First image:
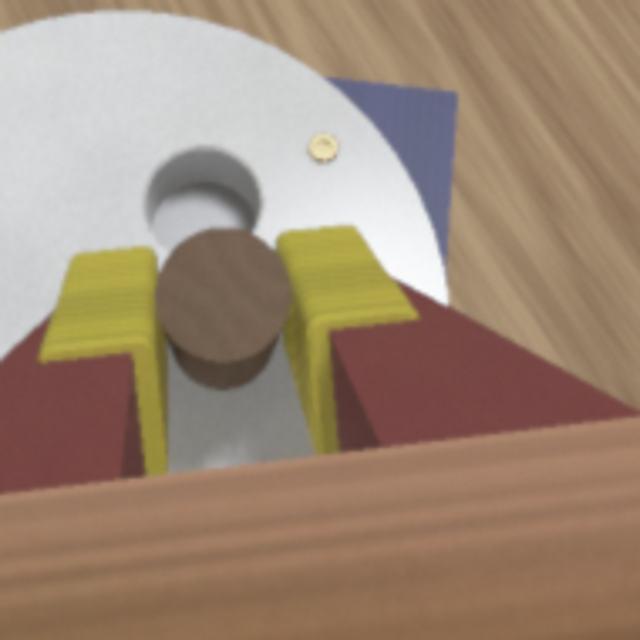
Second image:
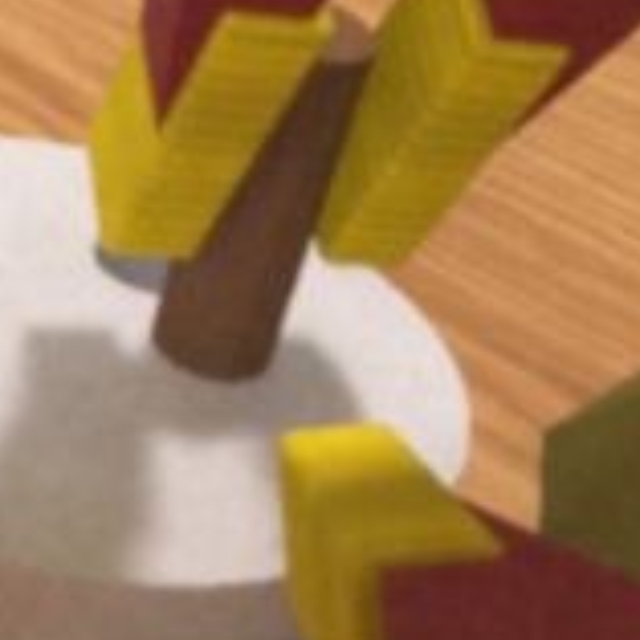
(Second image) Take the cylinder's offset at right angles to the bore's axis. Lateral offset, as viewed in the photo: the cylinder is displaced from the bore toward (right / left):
Right
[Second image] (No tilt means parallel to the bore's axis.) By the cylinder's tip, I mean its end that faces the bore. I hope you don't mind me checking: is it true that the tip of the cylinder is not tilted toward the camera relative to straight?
Yes
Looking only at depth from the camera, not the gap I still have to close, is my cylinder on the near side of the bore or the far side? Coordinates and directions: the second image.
It's on the near side.
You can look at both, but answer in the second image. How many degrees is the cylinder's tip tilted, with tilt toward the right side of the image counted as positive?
-2°
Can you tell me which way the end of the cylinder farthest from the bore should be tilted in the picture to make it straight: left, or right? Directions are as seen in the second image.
Left
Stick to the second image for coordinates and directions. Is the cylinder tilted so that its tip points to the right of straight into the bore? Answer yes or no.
no
